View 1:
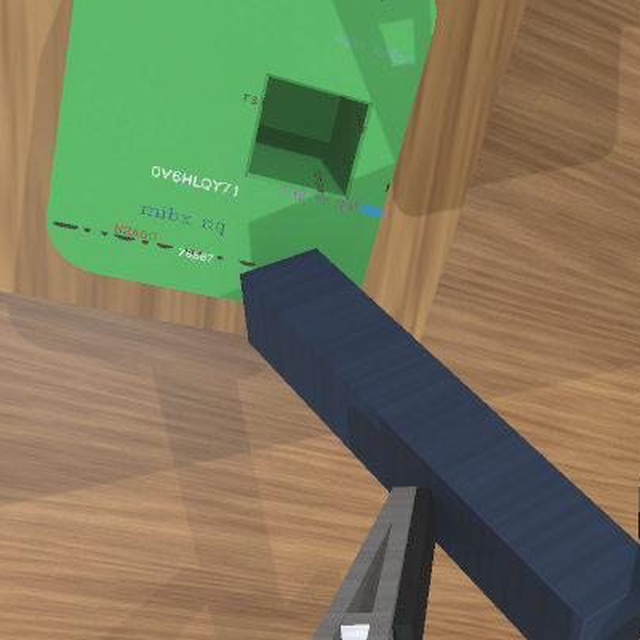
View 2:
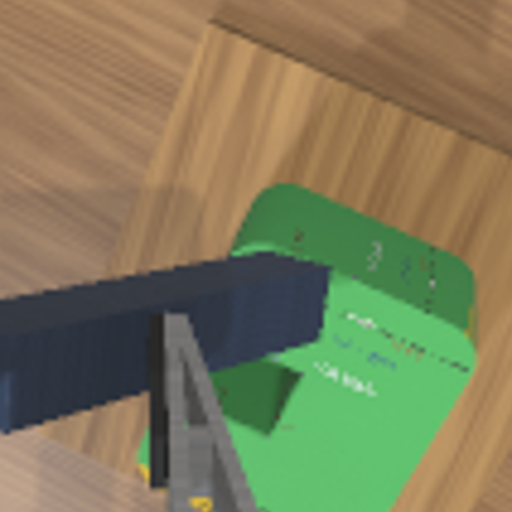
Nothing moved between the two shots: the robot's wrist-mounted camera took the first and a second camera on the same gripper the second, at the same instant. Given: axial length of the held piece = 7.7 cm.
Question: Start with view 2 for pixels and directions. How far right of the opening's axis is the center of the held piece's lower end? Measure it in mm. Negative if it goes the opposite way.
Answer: 2.5

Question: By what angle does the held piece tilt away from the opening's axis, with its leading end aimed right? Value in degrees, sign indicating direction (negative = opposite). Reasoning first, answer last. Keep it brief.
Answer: Leading end at (294, 294)
50 mm back along its center line: (106, 339)
If it were straight, that would be at (248, 442)
The difference has a component of 167.5 px left
At about 7.3 px/mm, that's 167.5 / 7.3 = 22.9 mm
Its tail end leans asin(22.9 / 50) = 27° that way, so its leading end points right
Final answer: 27

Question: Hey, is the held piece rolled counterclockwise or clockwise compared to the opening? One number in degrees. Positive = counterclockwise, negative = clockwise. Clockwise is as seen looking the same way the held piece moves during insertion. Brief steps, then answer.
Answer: Across its leading end, its midline runs from (288, 331) to (299, 258)
Matched to the opening, that would run from (278, 325) to (310, 263)
So it's rolled about 20° counterclockwise
Final answer: 20

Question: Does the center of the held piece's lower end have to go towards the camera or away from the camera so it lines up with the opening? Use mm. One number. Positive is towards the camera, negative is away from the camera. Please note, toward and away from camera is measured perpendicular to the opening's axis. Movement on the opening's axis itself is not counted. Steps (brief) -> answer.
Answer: View 2: leading end at (294, 294), opening at (248, 389)
View 1: leading end at (281, 294), opening at (308, 139)
Let g be the gap along the axis, d the offset away from view 2's camera, and s the offset to the right in view 2
s ≈ 2.5 mm
In view 2 it looks -17.6 mm out along the axis: 0.49 g + 0.87 d - 0.01 s = -17.6
In view 1 it looks 21.5 mm out along the axis: 0.3 g - 0.91 d - 0.29 s = 21.5
Solving: g = 4.7 mm, d = -22.9 mm
Final answer: -22.9

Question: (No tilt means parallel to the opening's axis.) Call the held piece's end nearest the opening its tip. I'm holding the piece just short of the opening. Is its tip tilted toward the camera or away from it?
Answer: Away from the camera.

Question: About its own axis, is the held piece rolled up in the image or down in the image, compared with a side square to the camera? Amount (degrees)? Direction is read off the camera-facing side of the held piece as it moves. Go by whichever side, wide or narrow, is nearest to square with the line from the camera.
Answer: down, 25°
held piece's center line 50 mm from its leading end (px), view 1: (479, 490)
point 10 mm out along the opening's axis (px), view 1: (313, 161)
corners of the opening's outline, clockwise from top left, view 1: (269, 77), (369, 105), (345, 197), (248, 174)
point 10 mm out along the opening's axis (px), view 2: (239, 416)
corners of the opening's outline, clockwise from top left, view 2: (226, 340), (301, 375), (268, 437), (196, 404)
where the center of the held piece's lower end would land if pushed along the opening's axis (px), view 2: (297, 283)
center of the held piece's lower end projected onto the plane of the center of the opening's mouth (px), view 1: (279, 281)

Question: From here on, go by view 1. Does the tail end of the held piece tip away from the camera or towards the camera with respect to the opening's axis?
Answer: away

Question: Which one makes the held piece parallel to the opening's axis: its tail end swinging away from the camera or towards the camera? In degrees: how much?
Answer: towards, 13°
